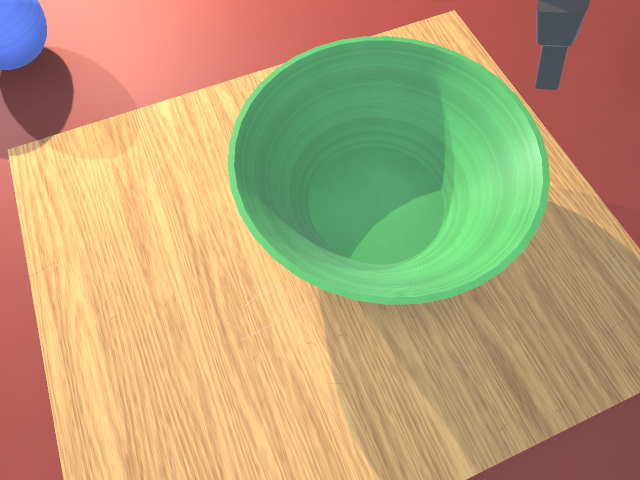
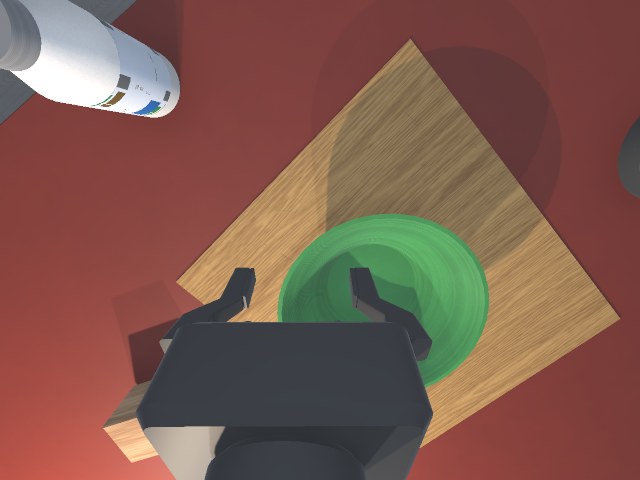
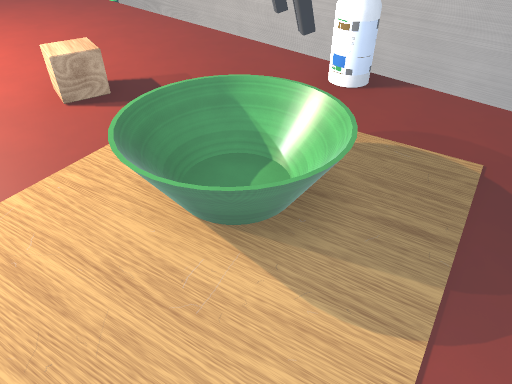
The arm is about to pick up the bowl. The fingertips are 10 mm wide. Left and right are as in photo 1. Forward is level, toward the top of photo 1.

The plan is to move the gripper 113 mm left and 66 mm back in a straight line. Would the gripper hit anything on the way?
No.
